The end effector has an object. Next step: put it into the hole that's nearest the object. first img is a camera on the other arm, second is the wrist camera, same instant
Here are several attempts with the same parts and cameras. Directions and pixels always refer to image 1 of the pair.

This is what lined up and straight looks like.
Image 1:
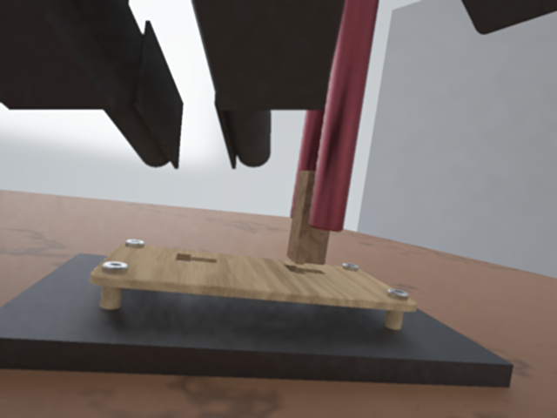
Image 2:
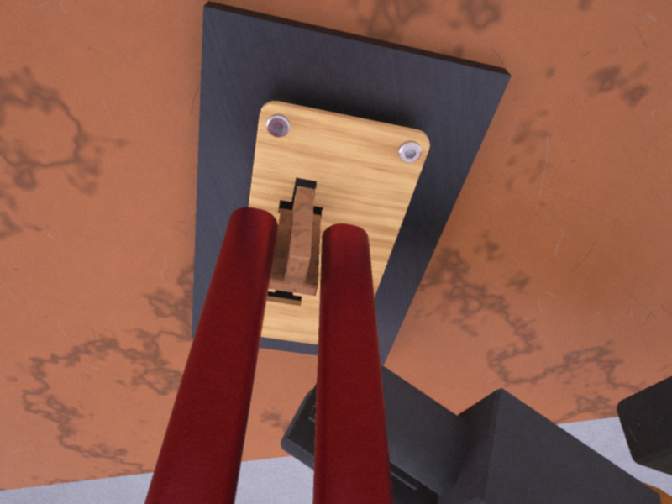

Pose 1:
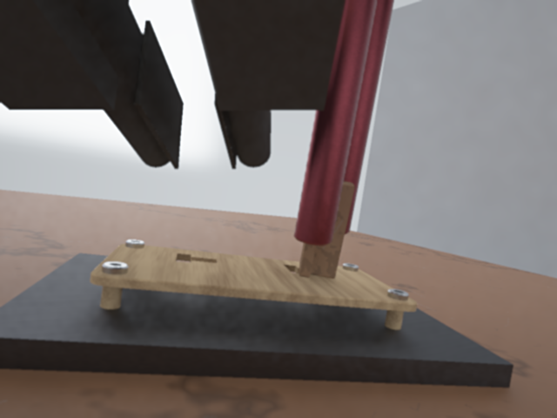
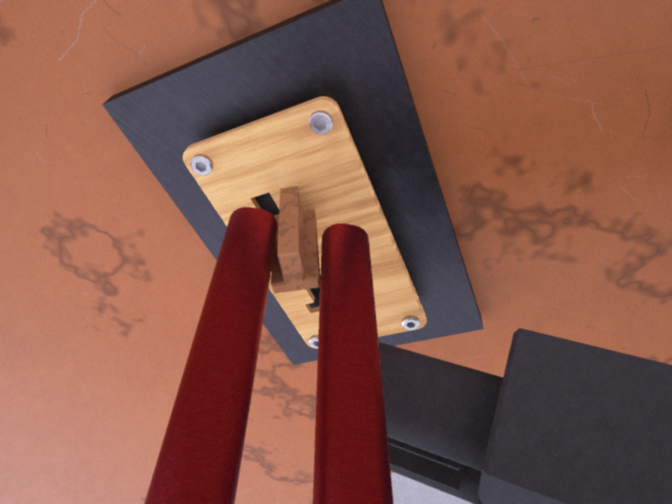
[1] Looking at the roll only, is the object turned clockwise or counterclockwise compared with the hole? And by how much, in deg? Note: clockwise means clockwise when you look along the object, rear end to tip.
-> 15 deg clockwise
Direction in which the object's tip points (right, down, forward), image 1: [-0.17, 0.96, 0.21]

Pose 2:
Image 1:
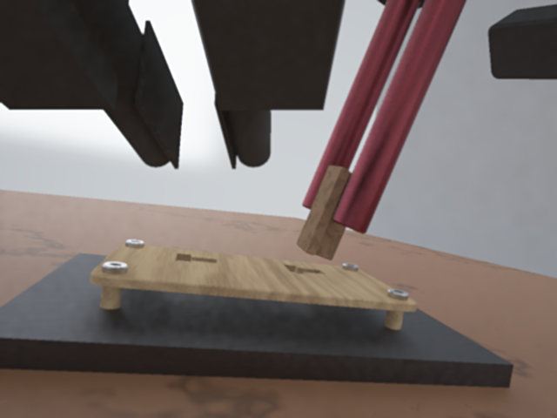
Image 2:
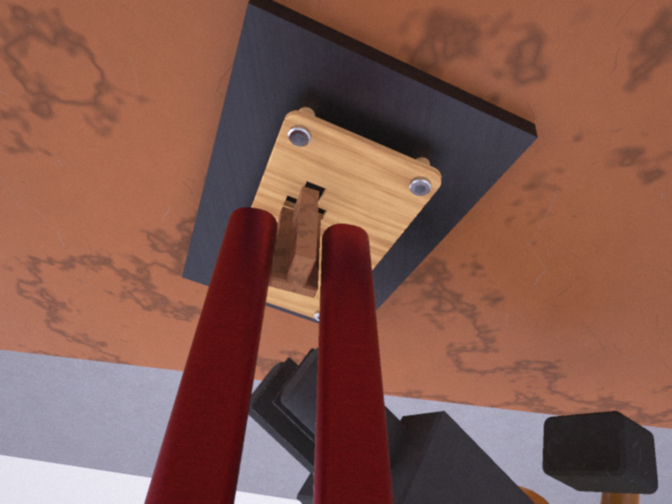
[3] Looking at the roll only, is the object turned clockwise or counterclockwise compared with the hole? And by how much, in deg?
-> 3 deg counterclockwise
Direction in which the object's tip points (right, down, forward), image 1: [-0.38, 0.92, 0.06]
